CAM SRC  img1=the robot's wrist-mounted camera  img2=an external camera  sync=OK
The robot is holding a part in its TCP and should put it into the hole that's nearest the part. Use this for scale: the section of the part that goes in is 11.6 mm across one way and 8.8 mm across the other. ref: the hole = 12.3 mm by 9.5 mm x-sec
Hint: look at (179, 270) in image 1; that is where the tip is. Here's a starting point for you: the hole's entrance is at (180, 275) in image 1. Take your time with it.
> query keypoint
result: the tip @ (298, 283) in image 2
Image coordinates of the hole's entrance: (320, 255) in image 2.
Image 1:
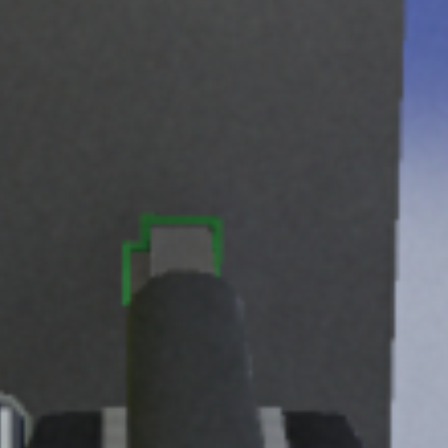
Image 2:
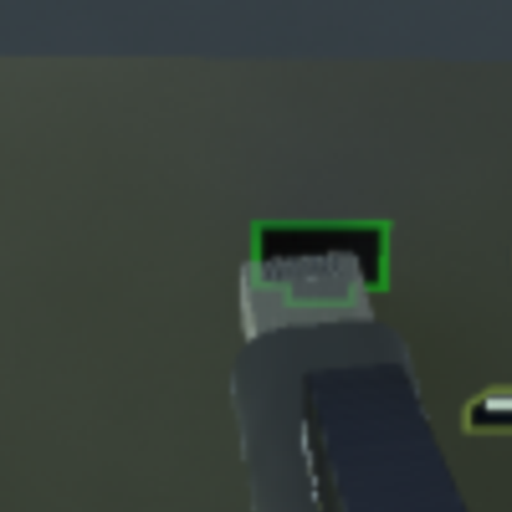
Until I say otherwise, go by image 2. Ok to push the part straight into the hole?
No. Tilt the part's back end 9° left and 5° away from the camera, pivoting on its tip. Shift the part 2 mm right. Then push it straight in.
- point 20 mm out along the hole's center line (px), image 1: (170, 341)
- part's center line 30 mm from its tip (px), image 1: (190, 427)
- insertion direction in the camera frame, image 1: [0.09, -0.14, 0.99]
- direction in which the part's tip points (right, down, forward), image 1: [0.00, -0.31, 0.95]
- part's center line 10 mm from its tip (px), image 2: (312, 340)
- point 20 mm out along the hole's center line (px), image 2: (315, 386)
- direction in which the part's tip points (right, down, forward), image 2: [-0.21, -0.40, 0.89]
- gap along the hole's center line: 5 mm
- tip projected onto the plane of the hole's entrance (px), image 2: (299, 254)
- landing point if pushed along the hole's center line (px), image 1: (181, 257)
